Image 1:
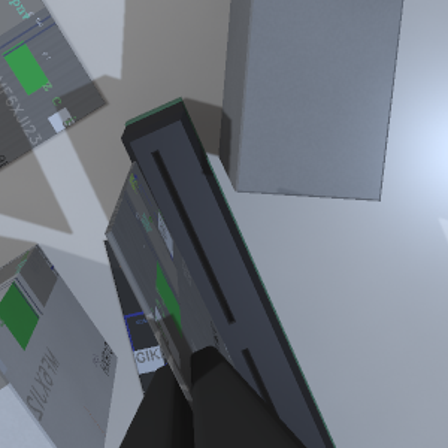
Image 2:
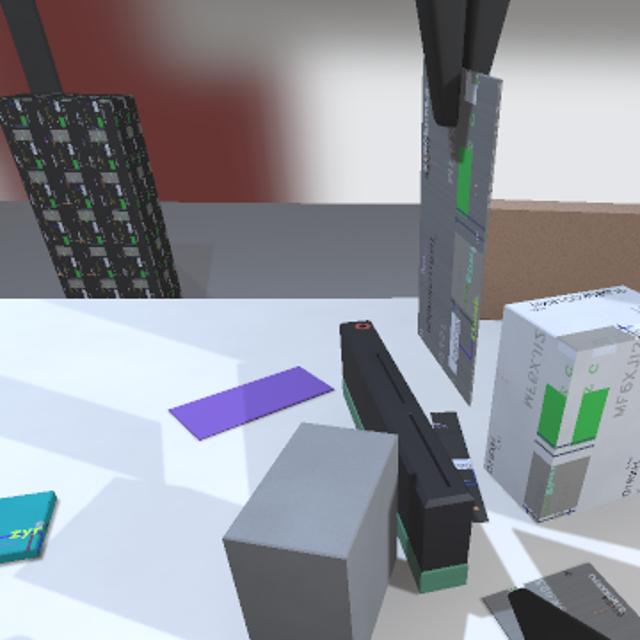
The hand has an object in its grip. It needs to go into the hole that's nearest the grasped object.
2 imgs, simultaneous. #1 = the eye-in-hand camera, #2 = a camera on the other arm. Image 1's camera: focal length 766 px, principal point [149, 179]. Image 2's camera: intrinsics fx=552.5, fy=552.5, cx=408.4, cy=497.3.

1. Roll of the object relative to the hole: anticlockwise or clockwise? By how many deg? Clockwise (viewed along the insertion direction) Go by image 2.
2° anticlockwise
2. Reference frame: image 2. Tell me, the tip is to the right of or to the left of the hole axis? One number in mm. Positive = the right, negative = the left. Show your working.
Tip at [441, 366], hole at [428, 446]
Gap along the axis ≈ 37.7 mm
Pushed straight in, it lands at [436, 452]
Its miss has a component of 8.9 px to the right
Scale that way ≈ 2.45 px/mm
Offset = 8.9 / 2.45 = 3.6 mm
=> +3.6
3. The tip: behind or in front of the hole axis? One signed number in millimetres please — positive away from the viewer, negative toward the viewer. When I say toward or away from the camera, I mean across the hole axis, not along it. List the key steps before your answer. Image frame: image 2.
Image 2: tip at [441, 366], hole at [428, 446]
Image 1: tip at [183, 264], hole at [194, 239]
Let g be the gap along the axis, d the offset away from image 2's camera, and s the offset to the right in image 2
s ≈ 3.6 mm
In image 2 it looks 29.0 mm out along the axis: 0.83 g + 0.56 d - 0.01 s = 29.0
In image 1 it looks 5.6 mm out along the axis: 0.25 g + 0.97 d - 0.07 s = 5.6
Solving: g = 37.4 mm, d = -3.6 mm
=> -3.6
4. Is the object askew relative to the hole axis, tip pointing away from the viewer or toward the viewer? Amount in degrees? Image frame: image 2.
3° away
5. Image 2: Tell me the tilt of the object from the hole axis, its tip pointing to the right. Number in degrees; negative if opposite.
0
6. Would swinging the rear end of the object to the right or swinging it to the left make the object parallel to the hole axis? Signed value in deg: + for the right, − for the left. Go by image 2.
0
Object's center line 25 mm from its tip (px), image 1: [187, 293]
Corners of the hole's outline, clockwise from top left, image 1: [154, 156], [158, 154], [233, 318], [228, 320]
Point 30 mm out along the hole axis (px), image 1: [199, 269]
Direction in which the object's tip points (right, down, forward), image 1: [0.02, -0.12, 0.99]
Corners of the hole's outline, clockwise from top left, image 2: [409, 414], [412, 414], [450, 484], [447, 485]
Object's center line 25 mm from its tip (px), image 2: [445, 299]
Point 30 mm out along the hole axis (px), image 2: [431, 380]
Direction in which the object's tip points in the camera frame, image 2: [-0.01, 0.74, 0.68]
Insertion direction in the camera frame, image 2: [-0.02, 0.77, 0.64]
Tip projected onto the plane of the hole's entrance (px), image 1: [180, 227]
